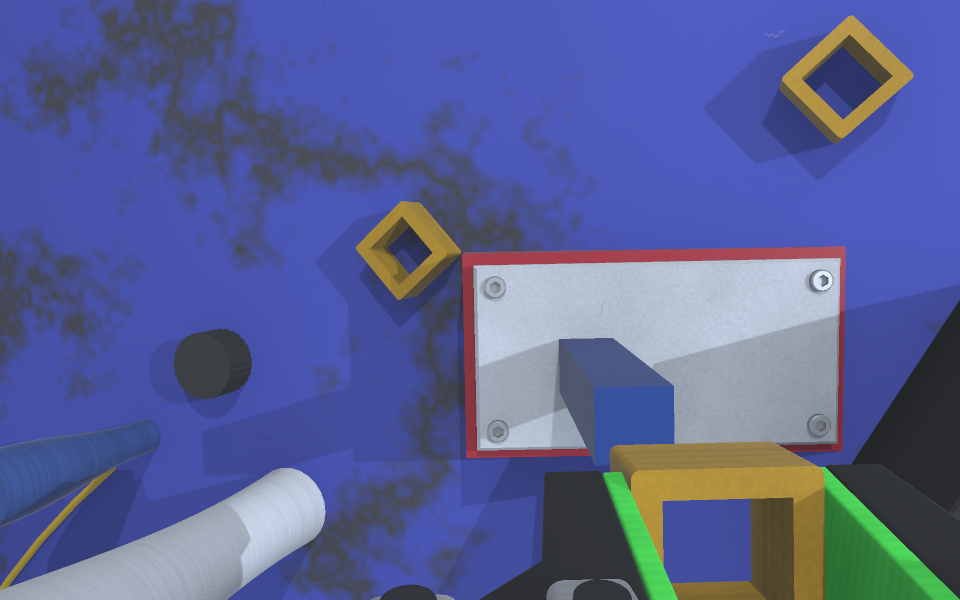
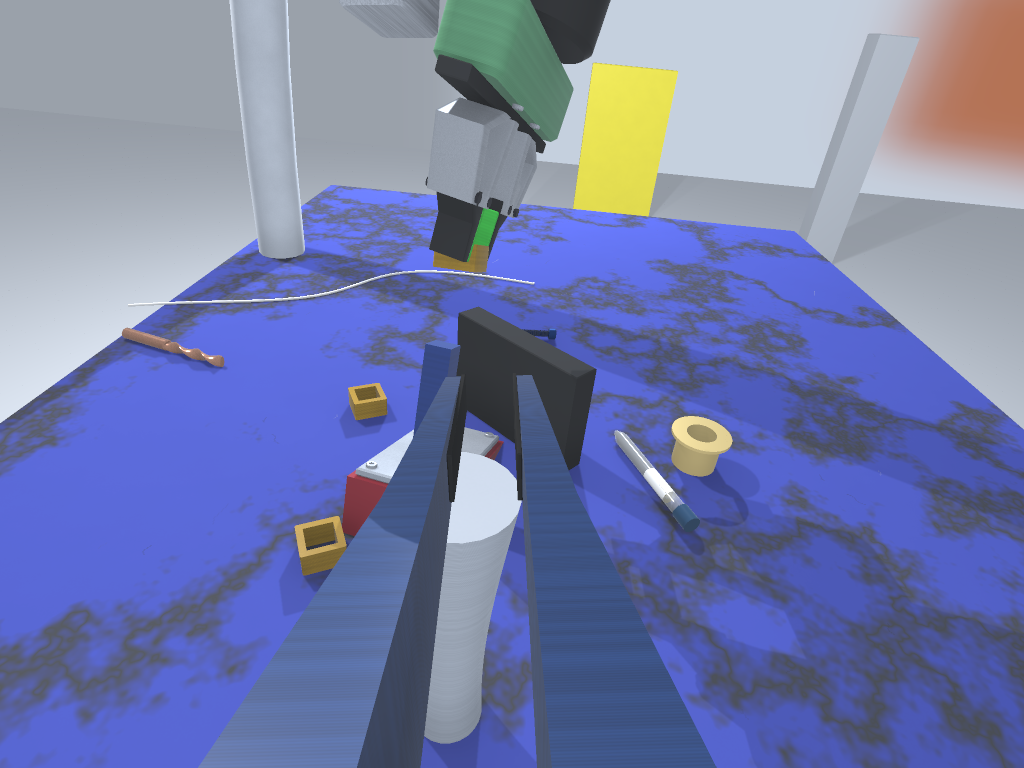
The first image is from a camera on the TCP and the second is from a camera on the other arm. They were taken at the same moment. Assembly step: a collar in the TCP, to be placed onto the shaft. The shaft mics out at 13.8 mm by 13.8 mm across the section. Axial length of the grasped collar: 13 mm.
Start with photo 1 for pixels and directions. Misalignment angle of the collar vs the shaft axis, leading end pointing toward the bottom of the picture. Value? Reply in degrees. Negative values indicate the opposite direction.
+3
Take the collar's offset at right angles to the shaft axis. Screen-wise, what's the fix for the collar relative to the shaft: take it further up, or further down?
Take it further up on the screen.
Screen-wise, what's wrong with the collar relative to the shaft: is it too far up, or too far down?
It's too far down on the screen.
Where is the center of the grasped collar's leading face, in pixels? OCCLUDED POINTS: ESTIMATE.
(694, 526)
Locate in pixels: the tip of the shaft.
(634, 425)
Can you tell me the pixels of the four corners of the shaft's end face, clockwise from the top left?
(594, 387), (674, 386), (674, 463), (595, 465)
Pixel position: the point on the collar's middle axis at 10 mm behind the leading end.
(720, 555)
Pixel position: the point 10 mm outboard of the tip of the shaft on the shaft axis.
(646, 440)
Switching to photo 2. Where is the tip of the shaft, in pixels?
(443, 344)
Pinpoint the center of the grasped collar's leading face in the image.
(460, 269)
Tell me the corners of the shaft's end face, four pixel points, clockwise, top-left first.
(425, 343), (435, 339), (460, 345), (451, 349)
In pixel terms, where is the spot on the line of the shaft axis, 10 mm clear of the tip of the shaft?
(446, 325)
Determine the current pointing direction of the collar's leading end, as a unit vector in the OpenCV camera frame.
[-0.12, 0.97, 0.22]
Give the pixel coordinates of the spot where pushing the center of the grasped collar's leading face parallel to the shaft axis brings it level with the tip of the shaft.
(449, 345)
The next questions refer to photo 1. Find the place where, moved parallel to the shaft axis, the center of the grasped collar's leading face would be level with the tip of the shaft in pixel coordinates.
(634, 444)
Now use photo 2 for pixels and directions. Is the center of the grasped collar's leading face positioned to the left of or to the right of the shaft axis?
Right
